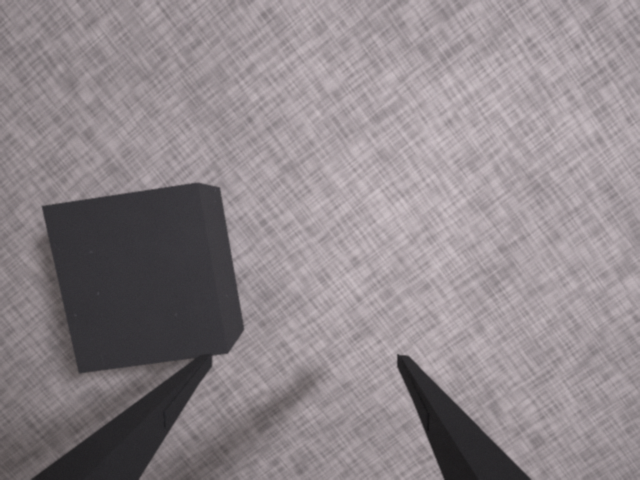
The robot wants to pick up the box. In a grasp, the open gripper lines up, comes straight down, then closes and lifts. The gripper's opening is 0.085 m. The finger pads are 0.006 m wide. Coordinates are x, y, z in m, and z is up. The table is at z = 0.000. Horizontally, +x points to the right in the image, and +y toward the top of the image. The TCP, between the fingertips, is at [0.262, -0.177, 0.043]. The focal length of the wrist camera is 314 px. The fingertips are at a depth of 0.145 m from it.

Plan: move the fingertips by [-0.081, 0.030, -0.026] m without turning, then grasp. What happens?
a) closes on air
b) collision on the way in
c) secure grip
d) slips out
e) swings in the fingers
c
